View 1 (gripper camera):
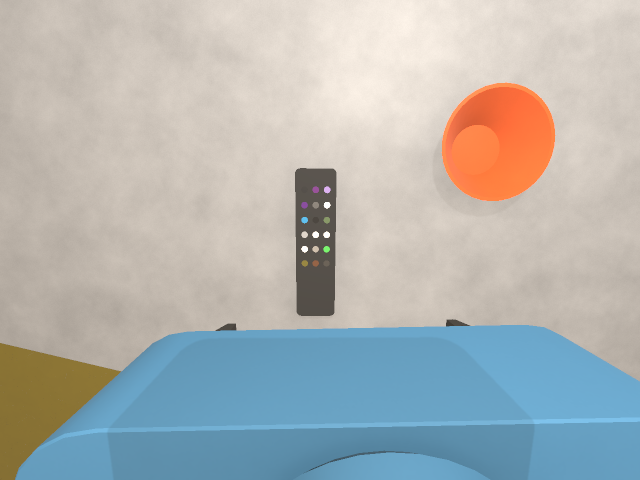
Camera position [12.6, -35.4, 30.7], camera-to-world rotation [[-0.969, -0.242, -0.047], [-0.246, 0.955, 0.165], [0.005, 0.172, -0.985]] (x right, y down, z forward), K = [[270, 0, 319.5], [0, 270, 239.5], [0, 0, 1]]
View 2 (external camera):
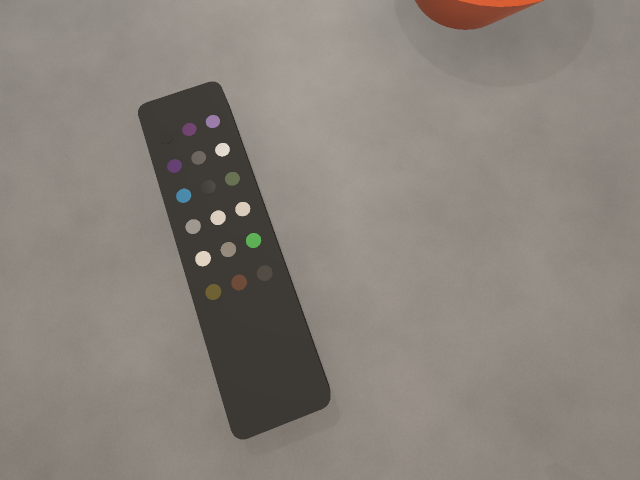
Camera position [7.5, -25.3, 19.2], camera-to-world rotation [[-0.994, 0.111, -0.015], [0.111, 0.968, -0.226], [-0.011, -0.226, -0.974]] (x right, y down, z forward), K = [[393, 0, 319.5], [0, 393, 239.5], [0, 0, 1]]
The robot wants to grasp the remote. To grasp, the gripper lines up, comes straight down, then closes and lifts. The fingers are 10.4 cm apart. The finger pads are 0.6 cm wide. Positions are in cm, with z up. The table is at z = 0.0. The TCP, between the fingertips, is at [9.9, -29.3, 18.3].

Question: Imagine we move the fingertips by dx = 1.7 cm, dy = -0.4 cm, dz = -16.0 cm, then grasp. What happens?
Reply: The fingers miss it, and close on air.

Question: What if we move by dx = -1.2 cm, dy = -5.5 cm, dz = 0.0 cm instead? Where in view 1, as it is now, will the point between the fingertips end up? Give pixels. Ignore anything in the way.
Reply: [397, 226]

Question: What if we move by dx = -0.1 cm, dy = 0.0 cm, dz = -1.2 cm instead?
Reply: [340, 316]
